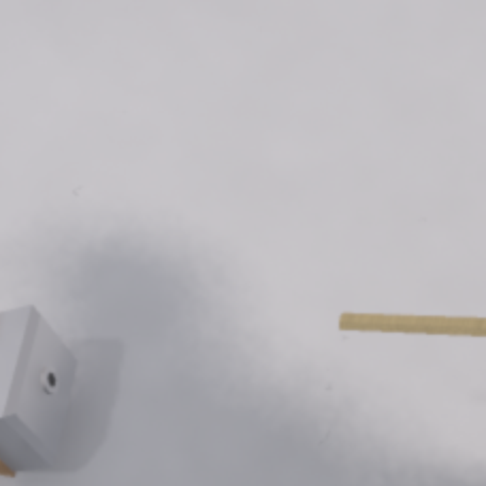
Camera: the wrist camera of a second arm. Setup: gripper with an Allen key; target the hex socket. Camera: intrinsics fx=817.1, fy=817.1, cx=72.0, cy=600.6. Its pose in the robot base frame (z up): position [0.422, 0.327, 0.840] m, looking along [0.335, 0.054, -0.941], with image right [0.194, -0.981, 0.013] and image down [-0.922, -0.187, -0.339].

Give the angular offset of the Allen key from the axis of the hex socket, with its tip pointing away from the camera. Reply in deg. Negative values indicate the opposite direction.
10
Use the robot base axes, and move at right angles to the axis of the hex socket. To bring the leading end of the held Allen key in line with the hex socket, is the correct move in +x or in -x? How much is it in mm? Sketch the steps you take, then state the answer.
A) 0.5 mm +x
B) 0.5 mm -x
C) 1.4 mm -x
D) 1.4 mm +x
Move down in the image ≈ 1.0 mm, along [-0.75, -0.33, -0.57]
Move away from the camera ≈ 3.3 mm, along [0.66, -0.38, -0.65]
x: 1.0 × -0.75 + 3.3 × 0.66 = 1.4 mm
So: D
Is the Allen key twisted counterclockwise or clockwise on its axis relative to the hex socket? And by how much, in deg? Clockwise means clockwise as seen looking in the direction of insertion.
Hard to tell from this view: probably between 32° clockwise and 19° counterclockwise. A closer look or another angle would help.
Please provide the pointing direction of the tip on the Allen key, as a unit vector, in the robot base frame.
[0.27, 0.83, -0.48]
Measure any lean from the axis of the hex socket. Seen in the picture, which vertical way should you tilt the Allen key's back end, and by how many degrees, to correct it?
Up, 12°
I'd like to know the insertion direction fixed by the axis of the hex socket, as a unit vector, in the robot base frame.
[0.00, 0.86, -0.51]
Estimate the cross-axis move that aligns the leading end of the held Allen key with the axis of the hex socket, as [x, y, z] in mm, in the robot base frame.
[1.4, -1.6, -2.7]
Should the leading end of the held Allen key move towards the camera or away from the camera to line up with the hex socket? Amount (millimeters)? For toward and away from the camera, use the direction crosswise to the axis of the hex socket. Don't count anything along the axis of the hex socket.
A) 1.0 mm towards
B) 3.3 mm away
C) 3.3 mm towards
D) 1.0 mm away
B
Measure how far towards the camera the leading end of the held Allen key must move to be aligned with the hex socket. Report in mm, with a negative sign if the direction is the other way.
-3.3
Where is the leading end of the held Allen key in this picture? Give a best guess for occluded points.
(341, 321)
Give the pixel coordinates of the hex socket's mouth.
(51, 379)
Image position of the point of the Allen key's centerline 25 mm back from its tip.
(474, 326)
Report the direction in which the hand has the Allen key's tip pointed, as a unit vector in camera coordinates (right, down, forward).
[-0.77, -0.24, 0.59]
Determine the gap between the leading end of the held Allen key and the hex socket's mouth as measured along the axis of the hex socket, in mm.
71.5 mm
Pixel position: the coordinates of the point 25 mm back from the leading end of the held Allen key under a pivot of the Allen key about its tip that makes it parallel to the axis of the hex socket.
(480, 295)
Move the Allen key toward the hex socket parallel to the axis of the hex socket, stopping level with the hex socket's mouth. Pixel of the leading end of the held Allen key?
(44, 376)
